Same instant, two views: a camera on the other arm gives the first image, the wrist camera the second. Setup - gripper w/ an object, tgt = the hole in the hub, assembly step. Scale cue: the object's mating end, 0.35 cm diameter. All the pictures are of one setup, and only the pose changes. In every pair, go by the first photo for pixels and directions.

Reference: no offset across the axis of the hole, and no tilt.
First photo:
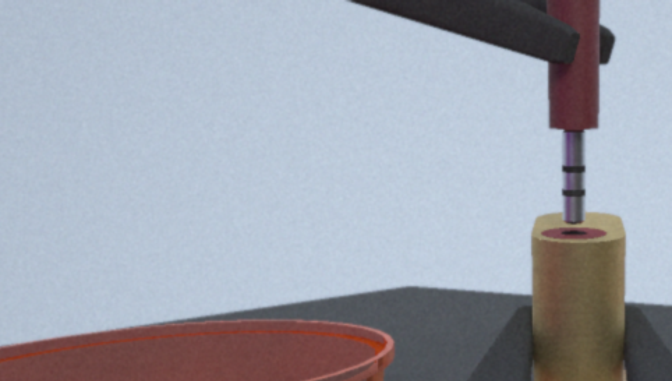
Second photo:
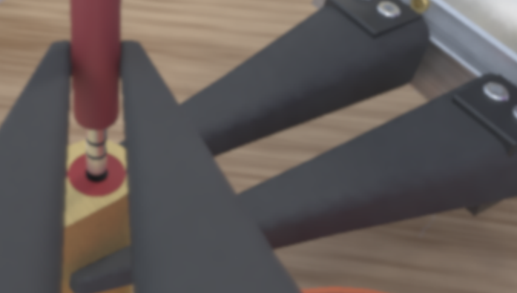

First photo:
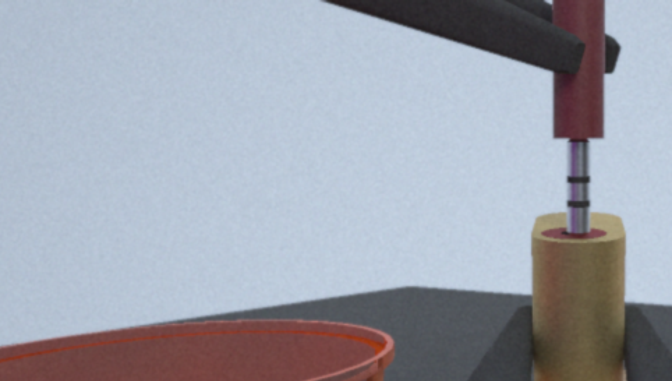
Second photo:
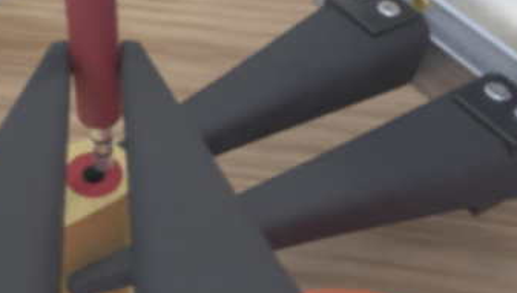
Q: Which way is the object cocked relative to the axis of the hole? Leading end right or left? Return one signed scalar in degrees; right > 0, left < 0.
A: 0
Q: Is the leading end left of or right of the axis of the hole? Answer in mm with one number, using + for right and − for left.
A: +0.7
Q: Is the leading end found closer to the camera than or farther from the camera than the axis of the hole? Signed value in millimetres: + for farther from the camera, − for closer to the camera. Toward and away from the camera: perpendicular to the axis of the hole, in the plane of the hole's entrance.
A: -2.5
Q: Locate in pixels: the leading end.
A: x=578, y=234
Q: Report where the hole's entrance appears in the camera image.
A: x=573, y=233
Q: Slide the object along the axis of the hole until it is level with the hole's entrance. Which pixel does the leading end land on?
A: x=578, y=236
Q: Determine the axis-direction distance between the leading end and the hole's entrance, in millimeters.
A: 0.2

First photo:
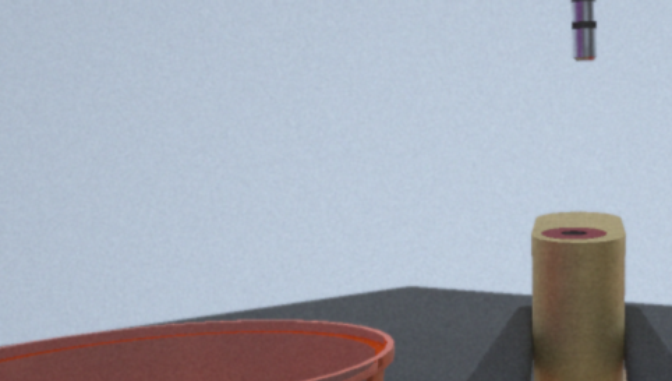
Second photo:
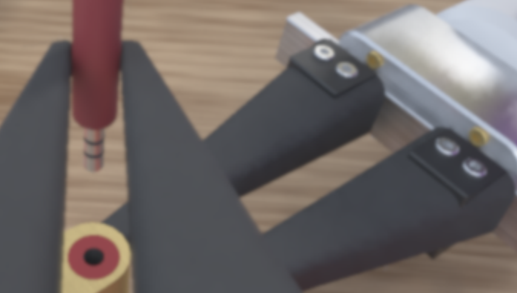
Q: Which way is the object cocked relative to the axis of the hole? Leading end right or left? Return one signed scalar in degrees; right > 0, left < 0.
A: +2
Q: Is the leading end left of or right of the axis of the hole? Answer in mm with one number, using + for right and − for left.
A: +1.6
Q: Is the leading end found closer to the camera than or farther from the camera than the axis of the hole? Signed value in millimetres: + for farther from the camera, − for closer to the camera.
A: -1.3
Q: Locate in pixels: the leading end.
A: x=584, y=60
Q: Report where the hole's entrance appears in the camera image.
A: x=573, y=233
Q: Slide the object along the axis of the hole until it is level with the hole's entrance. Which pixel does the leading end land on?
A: x=584, y=234
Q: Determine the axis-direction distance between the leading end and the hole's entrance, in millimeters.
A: 24.9

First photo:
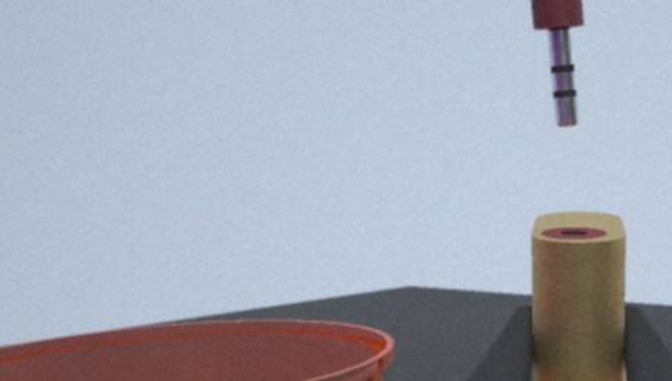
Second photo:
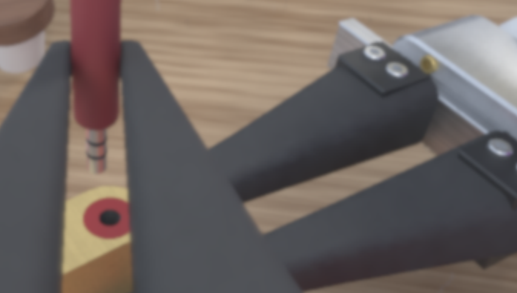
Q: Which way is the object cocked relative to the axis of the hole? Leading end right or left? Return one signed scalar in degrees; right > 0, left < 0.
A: +5
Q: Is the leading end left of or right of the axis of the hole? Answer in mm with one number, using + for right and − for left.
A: -0.9
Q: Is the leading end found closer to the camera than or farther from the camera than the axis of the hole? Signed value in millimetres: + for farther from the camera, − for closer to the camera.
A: +2.8
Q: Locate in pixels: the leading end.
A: x=567, y=126
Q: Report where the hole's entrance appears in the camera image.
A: x=573, y=233
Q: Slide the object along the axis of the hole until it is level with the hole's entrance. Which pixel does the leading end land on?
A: x=568, y=230
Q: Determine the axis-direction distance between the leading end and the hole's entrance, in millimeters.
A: 15.7
